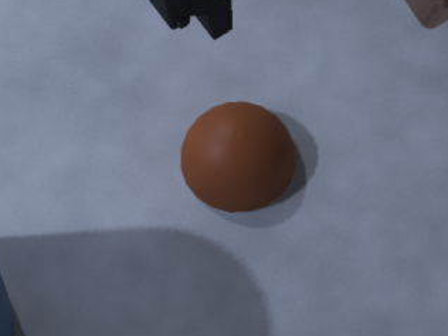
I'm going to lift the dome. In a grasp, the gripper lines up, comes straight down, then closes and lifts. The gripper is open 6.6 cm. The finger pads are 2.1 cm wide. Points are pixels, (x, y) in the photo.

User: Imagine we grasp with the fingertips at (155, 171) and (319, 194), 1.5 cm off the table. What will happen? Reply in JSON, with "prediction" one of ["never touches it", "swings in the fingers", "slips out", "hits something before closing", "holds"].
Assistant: {"prediction": "slips out"}
